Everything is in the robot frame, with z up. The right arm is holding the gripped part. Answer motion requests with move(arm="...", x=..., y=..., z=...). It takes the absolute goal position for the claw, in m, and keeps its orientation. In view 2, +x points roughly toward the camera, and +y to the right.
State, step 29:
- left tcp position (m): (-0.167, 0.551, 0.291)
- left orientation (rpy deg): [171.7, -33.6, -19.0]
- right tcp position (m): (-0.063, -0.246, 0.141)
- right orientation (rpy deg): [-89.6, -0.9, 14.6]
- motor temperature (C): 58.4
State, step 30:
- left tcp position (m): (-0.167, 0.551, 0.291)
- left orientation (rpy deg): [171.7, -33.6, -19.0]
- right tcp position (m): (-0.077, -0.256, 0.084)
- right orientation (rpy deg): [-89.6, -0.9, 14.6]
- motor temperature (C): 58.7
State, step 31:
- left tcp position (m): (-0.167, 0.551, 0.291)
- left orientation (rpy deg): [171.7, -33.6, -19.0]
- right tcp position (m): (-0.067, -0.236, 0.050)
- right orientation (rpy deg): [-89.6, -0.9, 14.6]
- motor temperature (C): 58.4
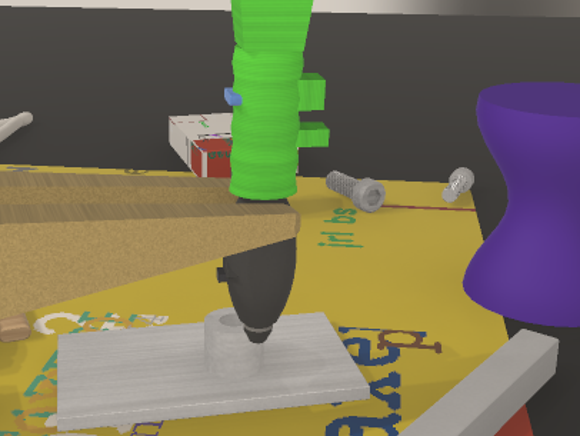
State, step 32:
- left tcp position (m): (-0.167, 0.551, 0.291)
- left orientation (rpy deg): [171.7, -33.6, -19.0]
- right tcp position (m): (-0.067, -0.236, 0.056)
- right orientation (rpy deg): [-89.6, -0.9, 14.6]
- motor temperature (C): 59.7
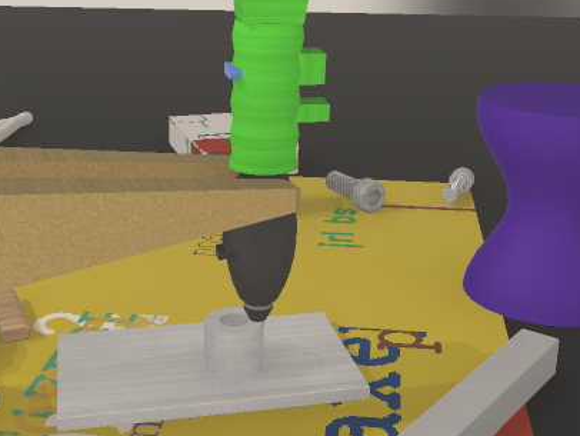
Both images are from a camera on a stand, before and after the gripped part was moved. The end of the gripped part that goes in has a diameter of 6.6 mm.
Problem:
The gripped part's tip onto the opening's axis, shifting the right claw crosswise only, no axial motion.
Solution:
move(arm="right", x=-0.083, y=-0.241, z=0.056)

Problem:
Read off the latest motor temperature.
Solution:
59.7 C

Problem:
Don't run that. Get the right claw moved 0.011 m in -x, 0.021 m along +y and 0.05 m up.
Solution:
move(arm="right", x=-0.078, y=-0.215, z=0.106)

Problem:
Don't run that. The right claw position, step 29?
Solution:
(-0.063, -0.246, 0.141)
